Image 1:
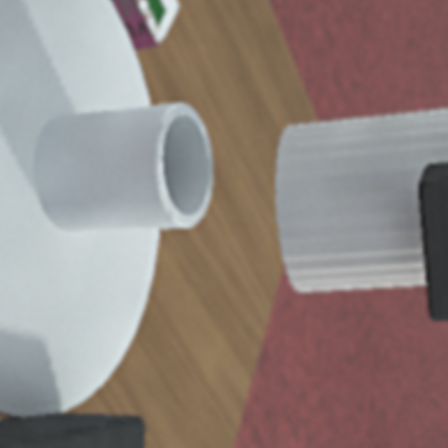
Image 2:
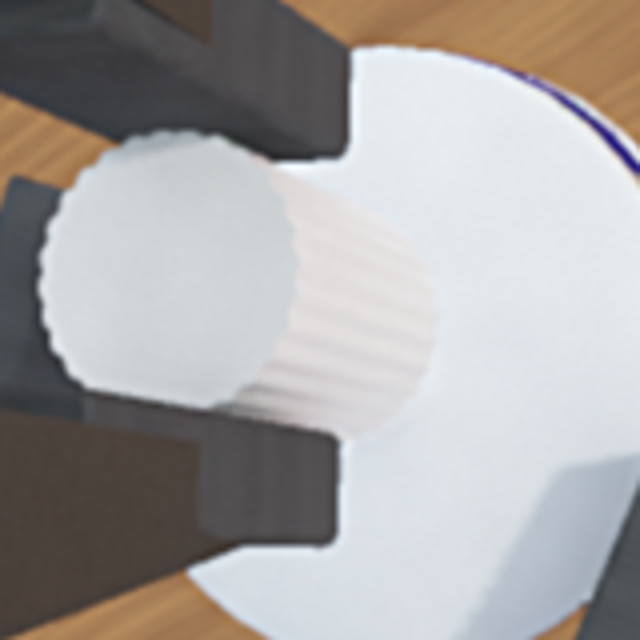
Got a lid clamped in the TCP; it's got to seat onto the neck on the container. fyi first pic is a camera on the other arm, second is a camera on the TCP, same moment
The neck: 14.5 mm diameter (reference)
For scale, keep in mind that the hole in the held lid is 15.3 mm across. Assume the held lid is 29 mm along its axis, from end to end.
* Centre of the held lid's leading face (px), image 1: (295, 209)
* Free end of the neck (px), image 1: (186, 165)
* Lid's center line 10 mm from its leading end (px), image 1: (379, 202)
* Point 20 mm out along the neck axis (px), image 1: (348, 154)
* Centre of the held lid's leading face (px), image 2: (325, 325)
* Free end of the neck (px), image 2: (294, 386)
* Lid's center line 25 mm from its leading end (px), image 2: (192, 283)
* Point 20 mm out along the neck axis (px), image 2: (194, 407)
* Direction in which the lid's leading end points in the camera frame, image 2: [0.35, -0.01, 0.94]
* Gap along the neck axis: 10.4 mm
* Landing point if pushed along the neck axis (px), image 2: (371, 318)
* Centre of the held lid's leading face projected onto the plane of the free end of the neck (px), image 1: (217, 213)

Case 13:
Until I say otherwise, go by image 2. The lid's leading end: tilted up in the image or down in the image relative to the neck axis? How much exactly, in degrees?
Down, 10°

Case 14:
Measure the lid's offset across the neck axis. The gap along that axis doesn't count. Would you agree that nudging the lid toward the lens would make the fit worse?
Yes

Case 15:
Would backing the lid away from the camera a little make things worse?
No

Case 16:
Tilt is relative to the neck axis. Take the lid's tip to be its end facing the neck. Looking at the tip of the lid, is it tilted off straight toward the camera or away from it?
Away

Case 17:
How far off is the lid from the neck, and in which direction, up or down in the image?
4.7 mm up

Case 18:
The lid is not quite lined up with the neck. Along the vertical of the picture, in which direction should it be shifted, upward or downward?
Downward

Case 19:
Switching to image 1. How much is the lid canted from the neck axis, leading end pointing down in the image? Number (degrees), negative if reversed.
+2
